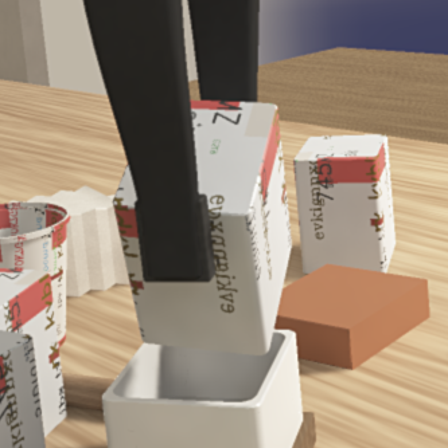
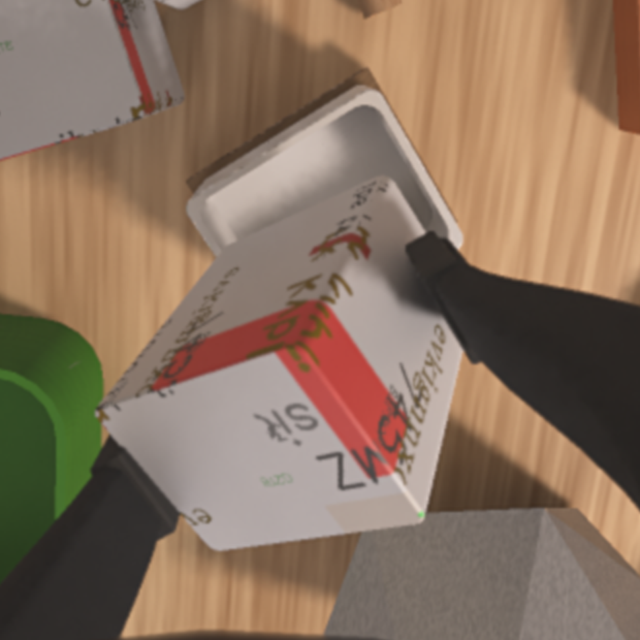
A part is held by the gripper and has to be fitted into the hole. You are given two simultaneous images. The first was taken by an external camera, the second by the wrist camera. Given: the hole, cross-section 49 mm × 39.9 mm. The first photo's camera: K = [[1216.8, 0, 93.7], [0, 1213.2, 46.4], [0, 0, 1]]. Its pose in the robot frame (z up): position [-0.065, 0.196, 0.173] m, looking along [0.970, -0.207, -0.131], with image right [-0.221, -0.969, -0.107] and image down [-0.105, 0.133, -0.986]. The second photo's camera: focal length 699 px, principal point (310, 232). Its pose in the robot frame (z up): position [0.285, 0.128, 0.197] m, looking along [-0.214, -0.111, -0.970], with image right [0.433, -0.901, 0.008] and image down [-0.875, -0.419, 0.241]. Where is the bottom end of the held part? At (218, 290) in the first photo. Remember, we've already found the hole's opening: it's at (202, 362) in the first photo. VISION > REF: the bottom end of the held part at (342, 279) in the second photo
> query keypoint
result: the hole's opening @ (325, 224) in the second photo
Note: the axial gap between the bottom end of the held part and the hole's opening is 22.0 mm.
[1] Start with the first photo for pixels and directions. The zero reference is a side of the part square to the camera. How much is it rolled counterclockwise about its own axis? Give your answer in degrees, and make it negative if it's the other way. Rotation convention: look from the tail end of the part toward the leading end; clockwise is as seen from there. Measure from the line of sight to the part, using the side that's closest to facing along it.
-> -18
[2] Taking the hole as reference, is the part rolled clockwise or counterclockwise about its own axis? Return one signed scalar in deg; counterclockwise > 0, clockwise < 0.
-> 0
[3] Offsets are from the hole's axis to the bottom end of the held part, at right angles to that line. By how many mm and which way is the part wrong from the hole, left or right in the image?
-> 6.5 mm right
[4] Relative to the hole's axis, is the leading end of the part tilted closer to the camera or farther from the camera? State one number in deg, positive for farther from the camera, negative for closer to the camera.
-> 26
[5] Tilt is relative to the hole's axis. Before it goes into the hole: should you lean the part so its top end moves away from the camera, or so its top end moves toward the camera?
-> away
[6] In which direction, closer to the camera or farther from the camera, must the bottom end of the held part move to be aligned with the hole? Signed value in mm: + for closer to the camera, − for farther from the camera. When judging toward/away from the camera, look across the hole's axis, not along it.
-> -2.9
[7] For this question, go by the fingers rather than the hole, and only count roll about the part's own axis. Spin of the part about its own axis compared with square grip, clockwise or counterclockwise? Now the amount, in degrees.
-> Counterclockwise, 1°
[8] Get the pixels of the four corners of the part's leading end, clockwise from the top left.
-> (176, 232), (291, 240), (266, 356), (141, 342)
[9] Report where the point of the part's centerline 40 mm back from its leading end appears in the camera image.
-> (201, 181)
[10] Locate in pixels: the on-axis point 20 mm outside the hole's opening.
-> (195, 295)
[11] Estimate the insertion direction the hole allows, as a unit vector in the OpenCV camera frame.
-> [0.11, 0.99, 0.13]
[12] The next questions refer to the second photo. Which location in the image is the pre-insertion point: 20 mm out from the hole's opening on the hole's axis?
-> (328, 246)
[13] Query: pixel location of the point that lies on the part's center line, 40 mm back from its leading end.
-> (272, 416)
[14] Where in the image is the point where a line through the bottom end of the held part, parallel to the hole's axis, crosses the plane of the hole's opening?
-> (337, 251)
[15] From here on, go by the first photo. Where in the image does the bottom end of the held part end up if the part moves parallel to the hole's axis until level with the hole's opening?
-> (226, 365)
